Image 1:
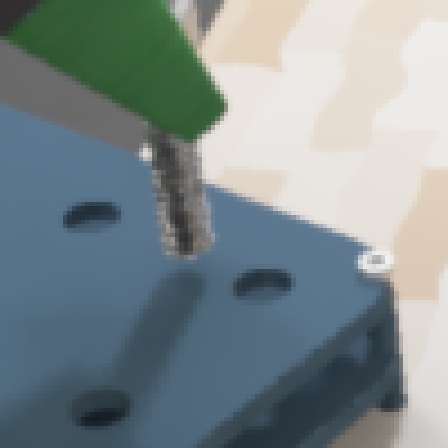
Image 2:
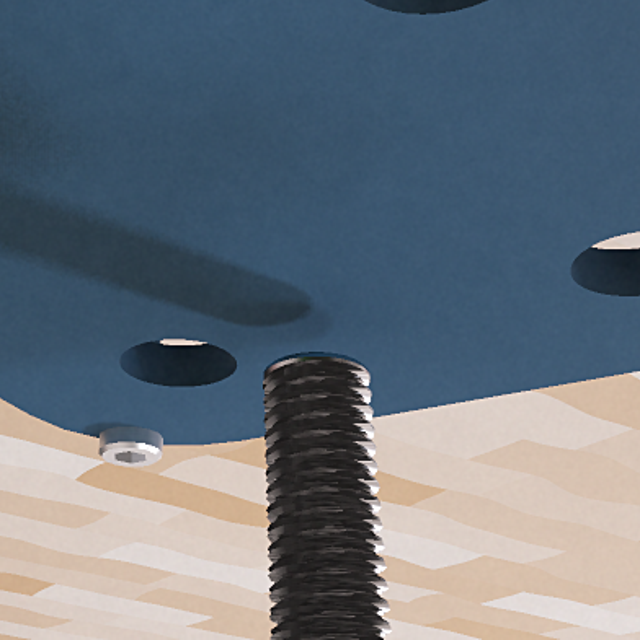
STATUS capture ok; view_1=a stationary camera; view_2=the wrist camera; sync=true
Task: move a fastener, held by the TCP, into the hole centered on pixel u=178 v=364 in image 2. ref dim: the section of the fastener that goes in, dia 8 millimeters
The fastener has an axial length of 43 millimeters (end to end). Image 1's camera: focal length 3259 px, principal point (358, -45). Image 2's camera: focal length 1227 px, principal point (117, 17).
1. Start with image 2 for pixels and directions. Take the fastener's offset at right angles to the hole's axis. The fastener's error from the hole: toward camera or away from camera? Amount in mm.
Toward camera, 8.1 mm.
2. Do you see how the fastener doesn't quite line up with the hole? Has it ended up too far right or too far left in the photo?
It's ended up too far right.
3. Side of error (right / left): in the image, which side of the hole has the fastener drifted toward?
Right
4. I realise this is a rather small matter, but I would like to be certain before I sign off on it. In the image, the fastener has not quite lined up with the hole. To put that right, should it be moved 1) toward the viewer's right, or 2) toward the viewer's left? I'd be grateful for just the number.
2
